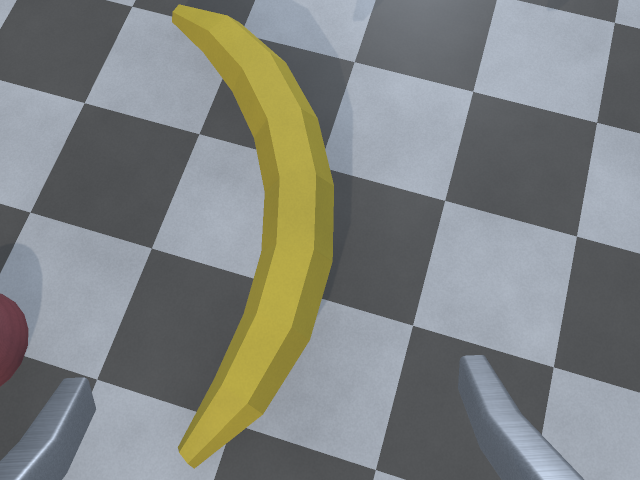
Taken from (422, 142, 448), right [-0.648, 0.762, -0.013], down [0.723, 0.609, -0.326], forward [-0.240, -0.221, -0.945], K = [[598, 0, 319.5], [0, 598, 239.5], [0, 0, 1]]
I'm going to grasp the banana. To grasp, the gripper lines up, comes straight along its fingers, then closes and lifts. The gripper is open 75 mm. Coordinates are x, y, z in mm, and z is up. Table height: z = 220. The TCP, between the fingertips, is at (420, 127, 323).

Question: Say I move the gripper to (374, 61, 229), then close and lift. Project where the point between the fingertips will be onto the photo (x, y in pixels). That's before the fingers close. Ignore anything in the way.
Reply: (249, 207)

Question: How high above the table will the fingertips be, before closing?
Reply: 9 mm

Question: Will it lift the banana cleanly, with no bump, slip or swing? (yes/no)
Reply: yes
